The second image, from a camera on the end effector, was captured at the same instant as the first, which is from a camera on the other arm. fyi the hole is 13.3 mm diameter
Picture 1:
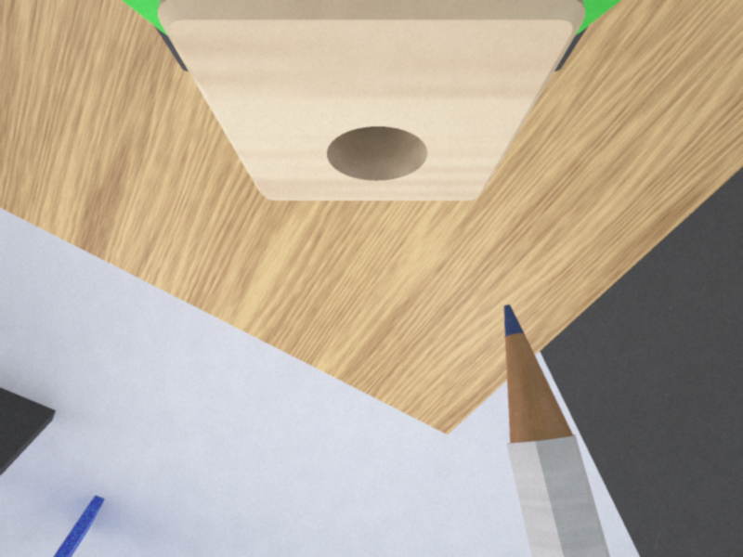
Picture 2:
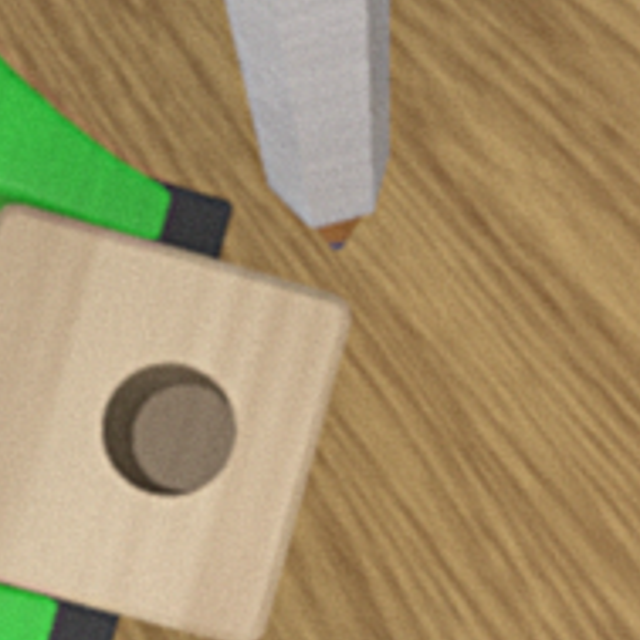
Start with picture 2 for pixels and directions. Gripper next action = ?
Tilt the gripped pencil's rear end 5.1° to the right and 8.6° toward the bottom of the picture, pivoting on its leading end. Shift the gripped pencil 1.57 cm to the left and 1.56 cm toward the bottom of the picture. Then slide it straight in.
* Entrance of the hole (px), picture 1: [377, 156]
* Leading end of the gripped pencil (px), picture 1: [506, 305]
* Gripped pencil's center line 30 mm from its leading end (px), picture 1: [566, 540]
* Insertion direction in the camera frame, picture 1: [0.00, -0.97, 0.25]
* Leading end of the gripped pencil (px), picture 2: [337, 244]
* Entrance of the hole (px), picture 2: [168, 429]
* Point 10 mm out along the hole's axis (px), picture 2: [162, 426]
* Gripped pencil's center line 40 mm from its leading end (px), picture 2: [315, 45]
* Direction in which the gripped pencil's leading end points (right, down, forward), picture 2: [0.04, 0.12, 0.99]
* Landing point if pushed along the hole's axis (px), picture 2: [327, 272]
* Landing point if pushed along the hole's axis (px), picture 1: [497, 193]
